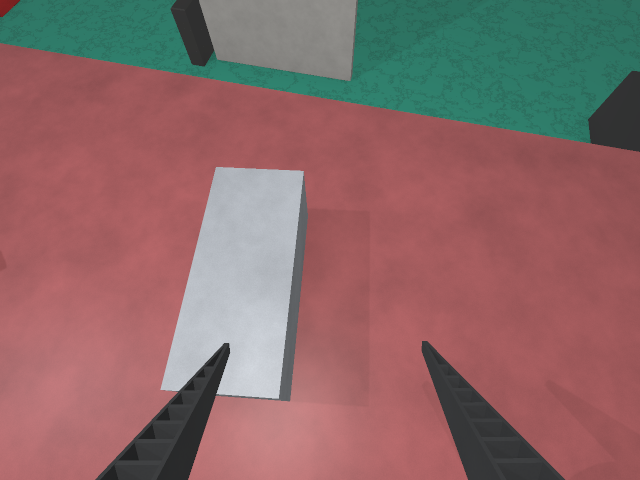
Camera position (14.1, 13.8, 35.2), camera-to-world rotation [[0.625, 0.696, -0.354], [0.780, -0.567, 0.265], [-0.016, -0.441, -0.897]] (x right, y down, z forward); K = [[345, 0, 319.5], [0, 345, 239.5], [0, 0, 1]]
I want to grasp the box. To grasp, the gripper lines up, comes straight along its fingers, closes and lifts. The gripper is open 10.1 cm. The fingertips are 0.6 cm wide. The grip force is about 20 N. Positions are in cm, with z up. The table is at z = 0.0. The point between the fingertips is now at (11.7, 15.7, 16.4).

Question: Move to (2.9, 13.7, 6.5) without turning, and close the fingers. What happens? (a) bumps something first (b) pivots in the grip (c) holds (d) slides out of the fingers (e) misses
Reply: c

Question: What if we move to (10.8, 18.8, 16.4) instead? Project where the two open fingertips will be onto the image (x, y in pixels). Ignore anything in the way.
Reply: (268, 297) and (448, 295)

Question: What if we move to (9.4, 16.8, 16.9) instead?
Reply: (221, 298) and (406, 296)

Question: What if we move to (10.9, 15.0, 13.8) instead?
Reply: (224, 351) and (393, 349)

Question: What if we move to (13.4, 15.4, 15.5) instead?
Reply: (247, 378) and (437, 377)
